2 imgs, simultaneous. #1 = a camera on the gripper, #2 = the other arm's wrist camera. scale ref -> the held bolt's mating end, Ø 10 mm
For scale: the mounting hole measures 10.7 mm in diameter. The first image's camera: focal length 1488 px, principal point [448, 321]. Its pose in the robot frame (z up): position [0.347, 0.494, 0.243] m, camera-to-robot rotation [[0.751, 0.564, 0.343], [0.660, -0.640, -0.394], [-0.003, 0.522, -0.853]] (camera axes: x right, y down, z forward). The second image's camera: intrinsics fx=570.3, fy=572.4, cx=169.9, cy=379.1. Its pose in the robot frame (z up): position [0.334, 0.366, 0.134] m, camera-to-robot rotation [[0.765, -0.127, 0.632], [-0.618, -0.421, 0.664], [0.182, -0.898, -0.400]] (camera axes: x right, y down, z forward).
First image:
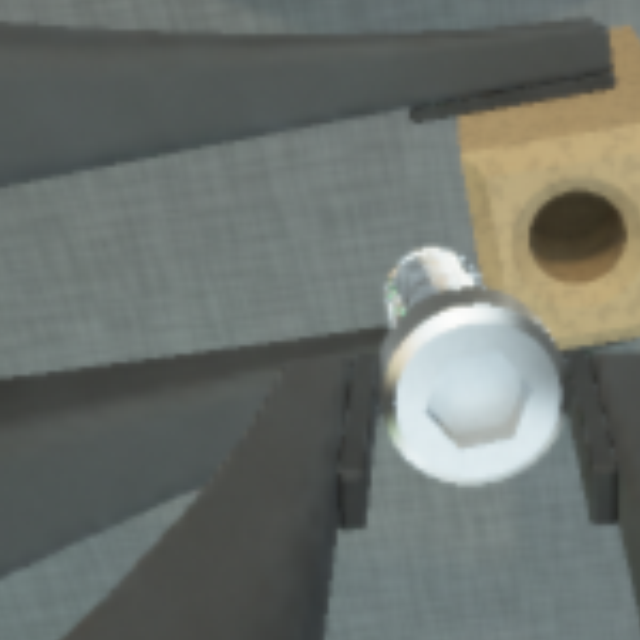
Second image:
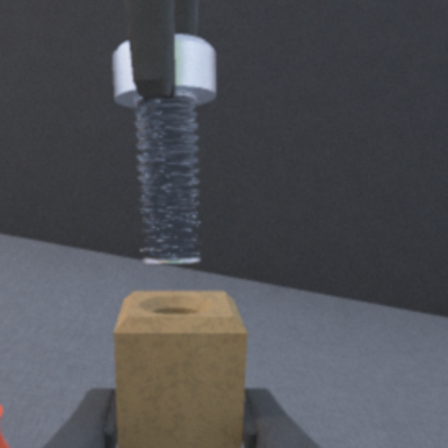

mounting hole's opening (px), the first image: [579, 243]
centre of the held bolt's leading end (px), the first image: [433, 293]
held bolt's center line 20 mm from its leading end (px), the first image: [459, 356]
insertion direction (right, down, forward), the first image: [-0.01, -0.35, 0.93]
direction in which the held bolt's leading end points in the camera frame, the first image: [-0.13, -0.30, 0.95]
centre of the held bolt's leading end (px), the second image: [171, 262]
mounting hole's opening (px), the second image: [175, 304]
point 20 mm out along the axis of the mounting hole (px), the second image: [176, 197]
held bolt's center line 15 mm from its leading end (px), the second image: [168, 165]
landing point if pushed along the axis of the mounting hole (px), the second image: [171, 327]
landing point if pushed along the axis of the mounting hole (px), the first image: [433, 259]
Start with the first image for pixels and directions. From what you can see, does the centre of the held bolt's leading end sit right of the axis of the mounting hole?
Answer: no
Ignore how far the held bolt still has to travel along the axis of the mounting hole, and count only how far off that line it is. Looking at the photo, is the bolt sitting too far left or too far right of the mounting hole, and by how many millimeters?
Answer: Too far left, 15.7 mm
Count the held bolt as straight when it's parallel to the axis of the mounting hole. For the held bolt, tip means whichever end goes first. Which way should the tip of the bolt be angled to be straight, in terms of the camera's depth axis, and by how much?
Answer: Toward the camera, 2°
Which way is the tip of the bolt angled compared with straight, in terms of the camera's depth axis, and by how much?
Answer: Away from the camera, 2°
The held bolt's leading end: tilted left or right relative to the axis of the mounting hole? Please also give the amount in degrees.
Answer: 7 deg left
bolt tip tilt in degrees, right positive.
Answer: -7
